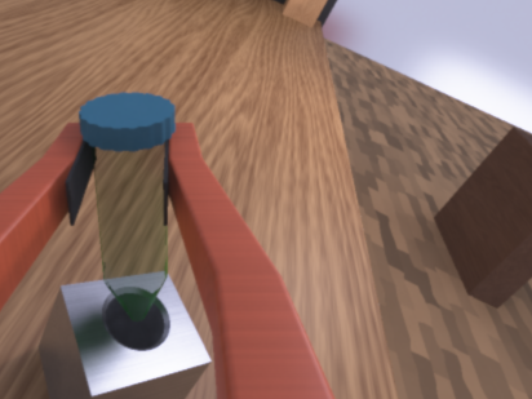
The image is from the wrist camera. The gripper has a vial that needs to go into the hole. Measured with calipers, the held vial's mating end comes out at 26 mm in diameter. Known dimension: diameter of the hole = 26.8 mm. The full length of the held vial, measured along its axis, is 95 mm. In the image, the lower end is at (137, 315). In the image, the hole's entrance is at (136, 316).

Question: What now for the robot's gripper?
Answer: Swing the vial's back end 22° right, pivoting on its lower end. Then slide it straight in.
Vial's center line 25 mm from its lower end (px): (135, 269)
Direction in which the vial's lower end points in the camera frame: [0.00, 0.91, 0.42]
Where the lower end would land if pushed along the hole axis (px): (136, 317)
